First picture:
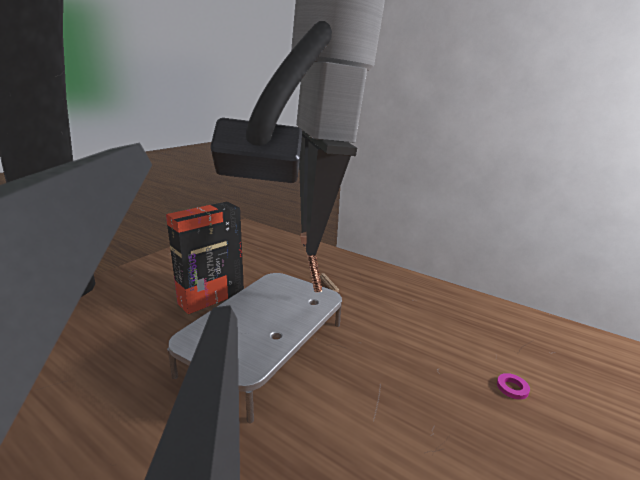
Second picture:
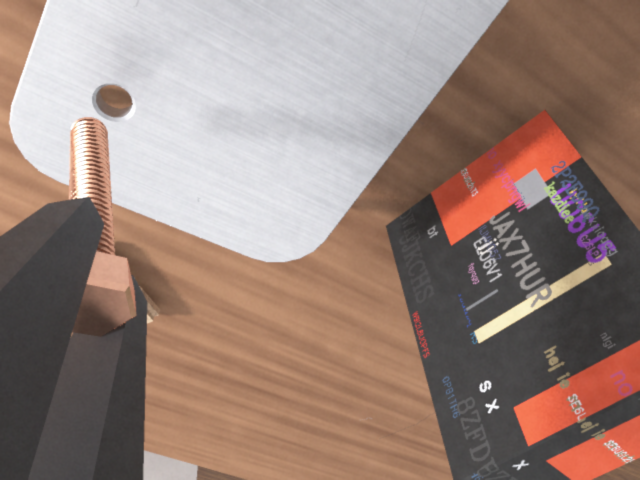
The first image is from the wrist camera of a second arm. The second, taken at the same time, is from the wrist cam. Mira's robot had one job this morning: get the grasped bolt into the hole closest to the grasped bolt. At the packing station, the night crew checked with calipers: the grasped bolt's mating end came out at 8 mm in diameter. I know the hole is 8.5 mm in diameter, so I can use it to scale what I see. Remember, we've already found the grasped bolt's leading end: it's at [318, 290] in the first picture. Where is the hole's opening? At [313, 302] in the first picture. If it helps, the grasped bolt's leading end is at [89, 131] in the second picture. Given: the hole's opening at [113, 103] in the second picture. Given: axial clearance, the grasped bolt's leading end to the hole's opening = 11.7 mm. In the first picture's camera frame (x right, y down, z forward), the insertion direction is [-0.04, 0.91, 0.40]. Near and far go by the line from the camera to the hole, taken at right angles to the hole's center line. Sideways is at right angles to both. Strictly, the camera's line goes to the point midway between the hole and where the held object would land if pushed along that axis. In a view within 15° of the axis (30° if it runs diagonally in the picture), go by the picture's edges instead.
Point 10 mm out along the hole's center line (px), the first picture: [314, 292]
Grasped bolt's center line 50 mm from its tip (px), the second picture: [92, 287]
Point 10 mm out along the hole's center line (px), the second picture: [105, 123]
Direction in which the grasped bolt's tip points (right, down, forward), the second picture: [-0.28, -0.64, 0.71]
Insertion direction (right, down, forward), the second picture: [-0.08, -0.63, 0.77]
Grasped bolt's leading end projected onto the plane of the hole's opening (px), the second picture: [99, 107]
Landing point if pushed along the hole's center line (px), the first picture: [317, 301]

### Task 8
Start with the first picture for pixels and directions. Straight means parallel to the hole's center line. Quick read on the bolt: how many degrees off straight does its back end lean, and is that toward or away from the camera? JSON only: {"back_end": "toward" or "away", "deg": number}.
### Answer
{"back_end": "away", "deg": 2}

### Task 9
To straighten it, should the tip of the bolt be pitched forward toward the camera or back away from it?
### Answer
The tip should be pitched back away from the camera.

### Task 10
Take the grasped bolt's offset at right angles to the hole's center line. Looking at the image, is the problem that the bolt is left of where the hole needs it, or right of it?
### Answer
It's right of it.

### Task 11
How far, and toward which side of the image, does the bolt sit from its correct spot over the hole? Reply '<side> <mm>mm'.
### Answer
right 3.6mm

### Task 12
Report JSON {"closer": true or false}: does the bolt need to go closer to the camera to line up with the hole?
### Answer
{"closer": true}

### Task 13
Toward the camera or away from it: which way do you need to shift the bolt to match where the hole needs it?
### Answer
Toward

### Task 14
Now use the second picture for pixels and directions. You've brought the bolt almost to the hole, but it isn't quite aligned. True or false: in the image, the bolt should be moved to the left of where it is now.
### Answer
False
